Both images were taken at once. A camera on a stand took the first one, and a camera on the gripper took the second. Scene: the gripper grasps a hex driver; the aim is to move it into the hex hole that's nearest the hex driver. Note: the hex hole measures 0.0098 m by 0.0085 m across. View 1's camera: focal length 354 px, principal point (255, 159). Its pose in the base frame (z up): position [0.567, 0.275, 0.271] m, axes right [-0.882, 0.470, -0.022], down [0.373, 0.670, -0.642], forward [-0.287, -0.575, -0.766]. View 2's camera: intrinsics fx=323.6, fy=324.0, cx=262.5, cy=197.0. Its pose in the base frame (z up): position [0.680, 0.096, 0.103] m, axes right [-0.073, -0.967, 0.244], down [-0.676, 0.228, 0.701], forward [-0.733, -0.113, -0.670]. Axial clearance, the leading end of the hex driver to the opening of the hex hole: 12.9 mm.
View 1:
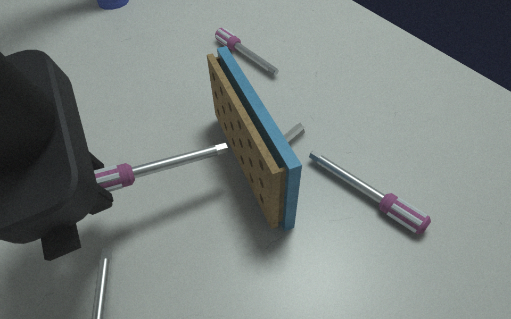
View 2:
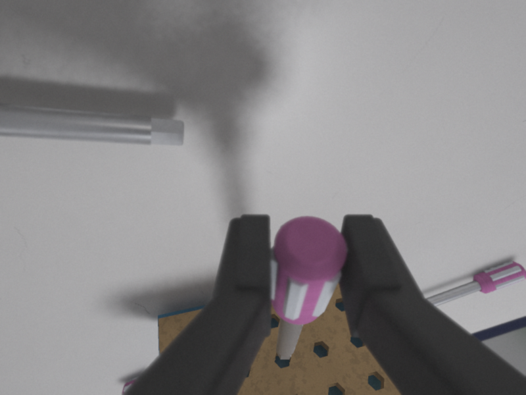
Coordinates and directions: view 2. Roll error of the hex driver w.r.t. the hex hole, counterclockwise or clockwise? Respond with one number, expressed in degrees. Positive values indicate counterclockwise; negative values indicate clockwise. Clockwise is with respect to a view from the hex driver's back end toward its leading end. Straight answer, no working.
-14
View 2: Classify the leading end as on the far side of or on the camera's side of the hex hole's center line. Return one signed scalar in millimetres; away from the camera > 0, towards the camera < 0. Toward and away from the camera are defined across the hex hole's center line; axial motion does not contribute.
-0.1
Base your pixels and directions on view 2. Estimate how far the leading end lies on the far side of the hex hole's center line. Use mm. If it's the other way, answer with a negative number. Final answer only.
-0.1
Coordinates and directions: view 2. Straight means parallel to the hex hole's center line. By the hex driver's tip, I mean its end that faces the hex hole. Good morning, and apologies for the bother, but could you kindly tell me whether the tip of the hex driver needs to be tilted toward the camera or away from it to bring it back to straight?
Toward
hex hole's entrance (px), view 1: (240, 143)
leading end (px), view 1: (226, 147)
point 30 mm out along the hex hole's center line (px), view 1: (207, 153)
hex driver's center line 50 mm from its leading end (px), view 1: (168, 163)
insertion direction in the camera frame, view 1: [0.93, -0.30, 0.22]
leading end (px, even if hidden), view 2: (284, 351)
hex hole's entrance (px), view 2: (282, 359)
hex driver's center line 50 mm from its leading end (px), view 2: (291, 324)
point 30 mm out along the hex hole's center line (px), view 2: (287, 338)
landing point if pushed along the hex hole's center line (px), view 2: (282, 359)
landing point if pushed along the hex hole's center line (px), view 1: (240, 143)
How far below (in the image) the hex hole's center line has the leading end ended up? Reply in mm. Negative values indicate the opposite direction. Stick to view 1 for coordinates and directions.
0.0
